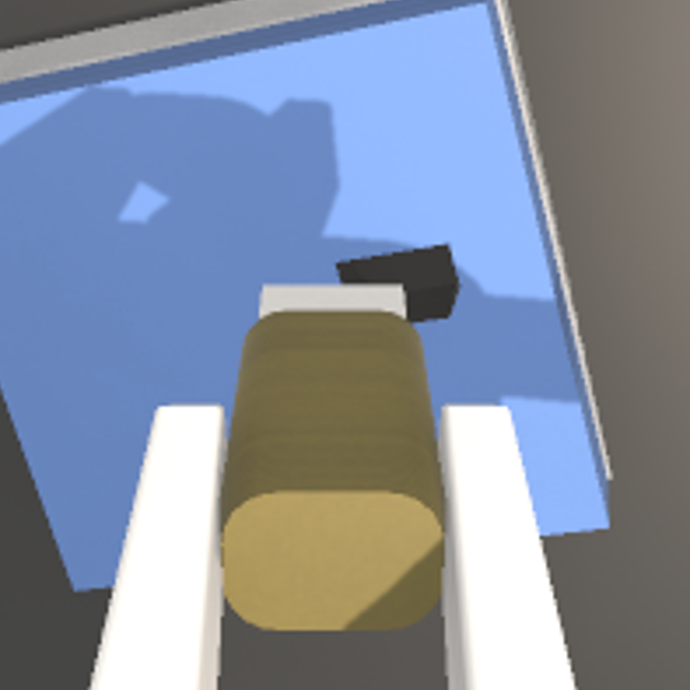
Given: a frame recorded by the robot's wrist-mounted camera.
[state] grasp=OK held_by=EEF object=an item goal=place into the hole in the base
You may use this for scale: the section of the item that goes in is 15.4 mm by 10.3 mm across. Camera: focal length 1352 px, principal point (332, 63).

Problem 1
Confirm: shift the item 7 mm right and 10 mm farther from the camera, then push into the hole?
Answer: Not yet. Swing the item's back end 8° left and 7° farther from the camera, pivoting on its tip. Roll it 14° counterclockwise, as seen from its back end. Then make that move, and guide it straight in.
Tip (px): (332, 327)
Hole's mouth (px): (401, 288)
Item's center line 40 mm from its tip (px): (332, 527)
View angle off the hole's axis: 28°
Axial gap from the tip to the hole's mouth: 32 mm
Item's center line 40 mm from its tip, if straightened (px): (256, 560)
